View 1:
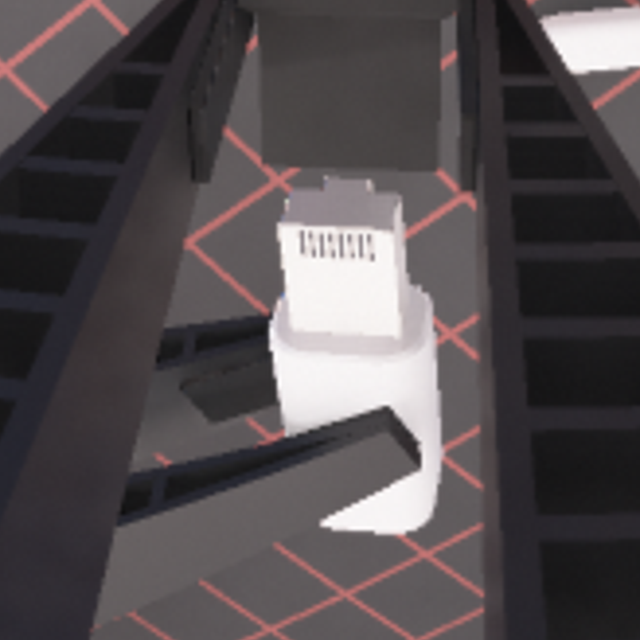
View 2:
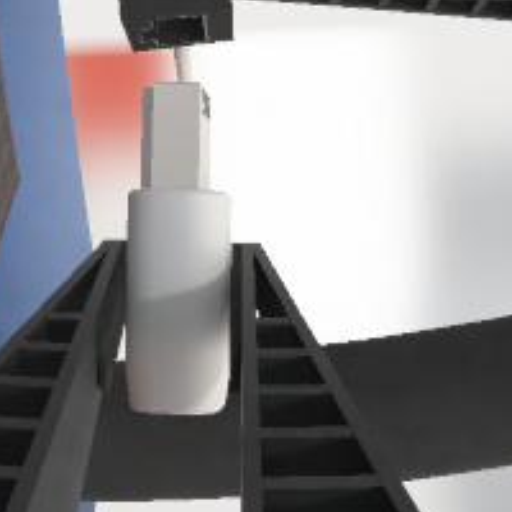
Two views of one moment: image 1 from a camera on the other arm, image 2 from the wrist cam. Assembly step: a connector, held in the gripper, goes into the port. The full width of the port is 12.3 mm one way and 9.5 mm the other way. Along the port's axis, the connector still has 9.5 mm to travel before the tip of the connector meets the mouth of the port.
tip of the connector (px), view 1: (340, 209)
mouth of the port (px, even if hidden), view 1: (355, 130)
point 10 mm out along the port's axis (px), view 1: (356, 215)
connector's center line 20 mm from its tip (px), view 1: (354, 347)
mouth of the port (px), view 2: (180, 30)
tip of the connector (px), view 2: (183, 89)
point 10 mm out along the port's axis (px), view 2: (186, 95)
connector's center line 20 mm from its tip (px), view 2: (180, 228)
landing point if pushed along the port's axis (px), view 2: (177, 27)
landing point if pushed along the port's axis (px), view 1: (339, 128)

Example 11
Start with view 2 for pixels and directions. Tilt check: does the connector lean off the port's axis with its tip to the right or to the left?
right

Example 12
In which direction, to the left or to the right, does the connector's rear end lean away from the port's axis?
left

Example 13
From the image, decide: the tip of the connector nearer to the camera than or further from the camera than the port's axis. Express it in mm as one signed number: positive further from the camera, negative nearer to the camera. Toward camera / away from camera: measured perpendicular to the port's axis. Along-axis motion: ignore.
-1.6

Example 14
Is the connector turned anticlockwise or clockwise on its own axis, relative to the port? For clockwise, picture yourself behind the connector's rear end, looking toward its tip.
anticlockwise

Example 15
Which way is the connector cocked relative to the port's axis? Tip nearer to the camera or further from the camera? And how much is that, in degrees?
4 degrees nearer

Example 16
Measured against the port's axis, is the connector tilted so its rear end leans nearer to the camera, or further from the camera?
further

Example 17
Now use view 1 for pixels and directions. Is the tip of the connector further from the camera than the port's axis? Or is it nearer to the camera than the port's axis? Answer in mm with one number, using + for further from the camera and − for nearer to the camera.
0.5
